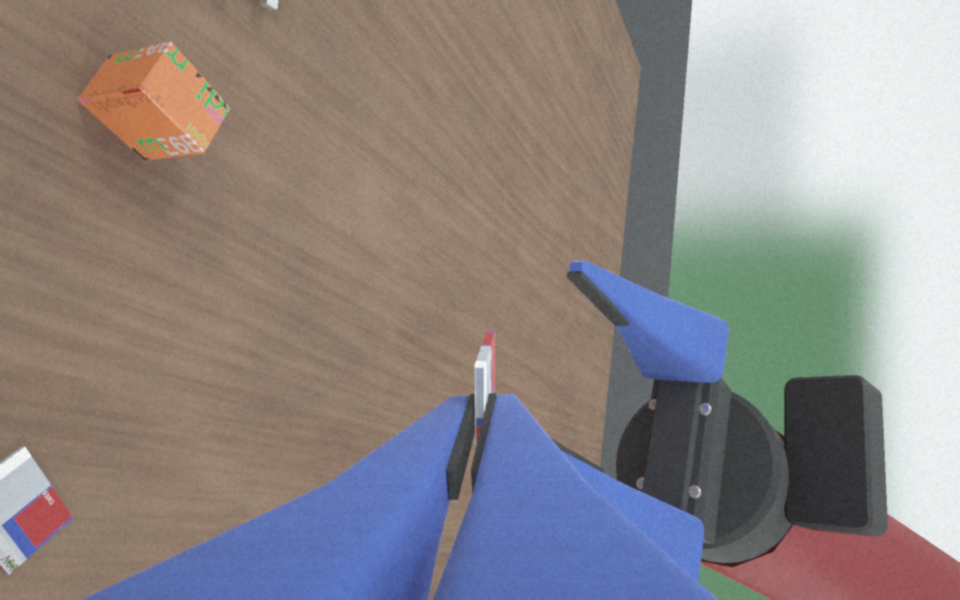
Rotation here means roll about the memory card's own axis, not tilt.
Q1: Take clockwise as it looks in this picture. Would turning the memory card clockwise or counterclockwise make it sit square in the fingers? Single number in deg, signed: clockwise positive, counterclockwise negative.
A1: -3
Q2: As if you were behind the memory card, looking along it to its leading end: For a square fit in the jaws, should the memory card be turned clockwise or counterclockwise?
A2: counterclockwise
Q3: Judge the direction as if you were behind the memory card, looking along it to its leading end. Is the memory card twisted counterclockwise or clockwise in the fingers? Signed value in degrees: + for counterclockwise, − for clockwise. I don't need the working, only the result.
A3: -3
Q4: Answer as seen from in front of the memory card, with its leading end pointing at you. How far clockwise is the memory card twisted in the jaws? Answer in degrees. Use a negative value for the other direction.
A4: -3
